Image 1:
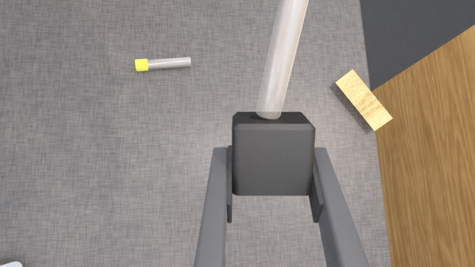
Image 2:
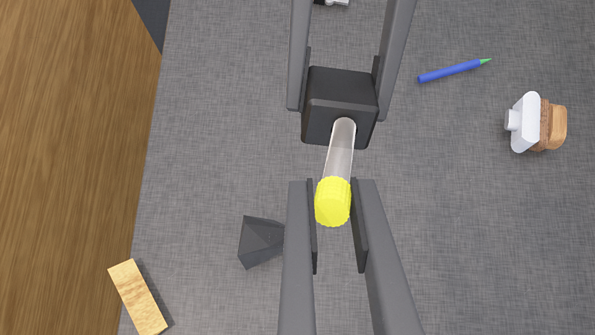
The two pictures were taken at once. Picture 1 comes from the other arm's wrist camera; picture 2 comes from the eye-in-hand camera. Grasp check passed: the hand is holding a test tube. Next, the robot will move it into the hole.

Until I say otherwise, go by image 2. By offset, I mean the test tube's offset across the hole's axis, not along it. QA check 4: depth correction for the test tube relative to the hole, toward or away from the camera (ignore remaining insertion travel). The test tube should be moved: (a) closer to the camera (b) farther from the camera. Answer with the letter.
b
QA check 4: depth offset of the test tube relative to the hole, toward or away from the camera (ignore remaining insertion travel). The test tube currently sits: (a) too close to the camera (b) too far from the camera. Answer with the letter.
a
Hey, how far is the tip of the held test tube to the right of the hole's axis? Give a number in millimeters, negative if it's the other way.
0.5
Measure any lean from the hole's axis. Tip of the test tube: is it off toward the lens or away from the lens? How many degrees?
Away from the lens, 10°
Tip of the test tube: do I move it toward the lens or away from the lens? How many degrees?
Toward the lens, 10°
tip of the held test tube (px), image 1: (267, 115)
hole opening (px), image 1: (264, 116)
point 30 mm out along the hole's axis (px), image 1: (266, 45)
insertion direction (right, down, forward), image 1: [0.00, 0.96, 0.28]
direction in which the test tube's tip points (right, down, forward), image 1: [-0.18, 0.90, 0.40]
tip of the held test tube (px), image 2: (344, 126)
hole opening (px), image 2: (344, 131)
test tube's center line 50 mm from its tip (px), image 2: (333, 191)
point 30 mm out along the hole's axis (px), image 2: (348, 175)
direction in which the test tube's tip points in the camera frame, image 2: [0.17, -0.57, 0.80]
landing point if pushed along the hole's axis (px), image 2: (344, 124)
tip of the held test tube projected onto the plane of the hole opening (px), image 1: (267, 118)
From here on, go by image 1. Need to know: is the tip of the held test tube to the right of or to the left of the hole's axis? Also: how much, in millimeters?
right, 1.1 mm
